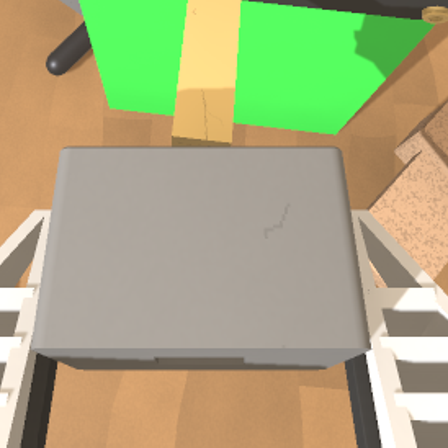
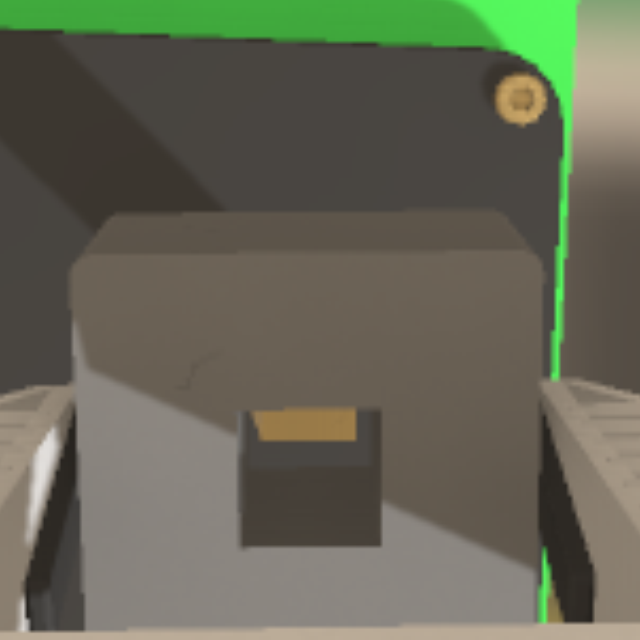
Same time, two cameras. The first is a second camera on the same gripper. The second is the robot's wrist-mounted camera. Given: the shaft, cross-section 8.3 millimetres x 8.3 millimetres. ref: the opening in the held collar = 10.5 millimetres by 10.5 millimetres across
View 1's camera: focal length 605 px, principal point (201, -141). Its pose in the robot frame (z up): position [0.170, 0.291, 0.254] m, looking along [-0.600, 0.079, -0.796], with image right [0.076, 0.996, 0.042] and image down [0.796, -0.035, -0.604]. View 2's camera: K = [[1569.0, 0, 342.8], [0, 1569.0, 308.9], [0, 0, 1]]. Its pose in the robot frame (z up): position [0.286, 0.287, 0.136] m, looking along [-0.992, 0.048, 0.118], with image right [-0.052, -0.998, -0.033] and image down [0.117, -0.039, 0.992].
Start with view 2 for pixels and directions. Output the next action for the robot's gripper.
Tilt the held collar's tail end 6° to the right and 6° toward the top of the picture, pivoting on its leading end. Roll it 3° clockwise, as seen from its tail end. Then push it straight on.
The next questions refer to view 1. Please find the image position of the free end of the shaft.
(200, 146)
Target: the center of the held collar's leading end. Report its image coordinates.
(201, 185)
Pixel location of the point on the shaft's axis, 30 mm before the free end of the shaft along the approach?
(173, 431)
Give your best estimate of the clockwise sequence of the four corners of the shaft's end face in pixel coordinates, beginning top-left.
(171, 135), (231, 143), (227, 155), (171, 149)
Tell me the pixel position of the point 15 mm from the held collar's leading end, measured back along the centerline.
(201, 322)
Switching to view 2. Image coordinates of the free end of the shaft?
(309, 393)
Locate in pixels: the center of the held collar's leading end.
(308, 407)
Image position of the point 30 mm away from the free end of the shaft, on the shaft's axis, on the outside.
(354, 469)
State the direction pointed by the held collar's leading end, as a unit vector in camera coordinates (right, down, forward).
[-0.02, -0.22, 0.98]
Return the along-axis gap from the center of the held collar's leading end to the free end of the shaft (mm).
5.1 mm
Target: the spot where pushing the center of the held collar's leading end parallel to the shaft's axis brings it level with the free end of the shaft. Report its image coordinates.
(303, 397)
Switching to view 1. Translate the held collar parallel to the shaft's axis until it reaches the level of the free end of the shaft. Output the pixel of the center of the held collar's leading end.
(204, 146)
